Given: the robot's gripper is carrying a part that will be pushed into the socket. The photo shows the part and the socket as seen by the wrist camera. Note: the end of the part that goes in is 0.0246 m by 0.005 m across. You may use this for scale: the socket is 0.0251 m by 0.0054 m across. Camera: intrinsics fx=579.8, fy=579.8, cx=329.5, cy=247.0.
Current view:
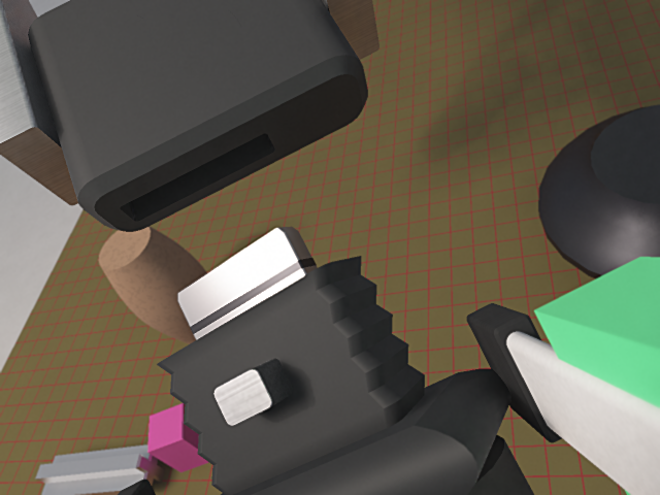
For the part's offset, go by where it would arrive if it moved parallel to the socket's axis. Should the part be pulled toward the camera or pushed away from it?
pulled

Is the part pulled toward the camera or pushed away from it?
pushed

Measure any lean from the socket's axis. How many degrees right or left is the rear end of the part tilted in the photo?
3° right.

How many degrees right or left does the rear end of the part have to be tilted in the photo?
3° left.

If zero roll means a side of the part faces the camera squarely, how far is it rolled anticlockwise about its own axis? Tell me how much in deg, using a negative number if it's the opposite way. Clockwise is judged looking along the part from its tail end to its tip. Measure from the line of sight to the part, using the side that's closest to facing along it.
33

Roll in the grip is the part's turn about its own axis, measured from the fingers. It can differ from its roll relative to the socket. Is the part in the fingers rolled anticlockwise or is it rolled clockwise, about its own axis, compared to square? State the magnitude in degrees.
anticlockwise, 23 degrees

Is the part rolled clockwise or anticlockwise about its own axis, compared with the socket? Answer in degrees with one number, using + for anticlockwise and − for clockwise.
24

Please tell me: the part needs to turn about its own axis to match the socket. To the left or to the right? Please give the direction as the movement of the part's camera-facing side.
right

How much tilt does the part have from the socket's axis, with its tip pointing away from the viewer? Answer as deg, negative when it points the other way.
-15

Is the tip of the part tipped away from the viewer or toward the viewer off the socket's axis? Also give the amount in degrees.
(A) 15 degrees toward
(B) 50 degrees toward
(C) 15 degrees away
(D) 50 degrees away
A
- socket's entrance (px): (199, 178)
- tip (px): (233, 261)
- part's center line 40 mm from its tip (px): (343, 482)
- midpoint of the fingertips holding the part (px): (330, 443)
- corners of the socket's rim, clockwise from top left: (118, 207), (266, 132), (276, 150), (136, 222)
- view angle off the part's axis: 78 degrees
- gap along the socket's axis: 8.9 mm
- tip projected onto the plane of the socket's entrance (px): (215, 219)
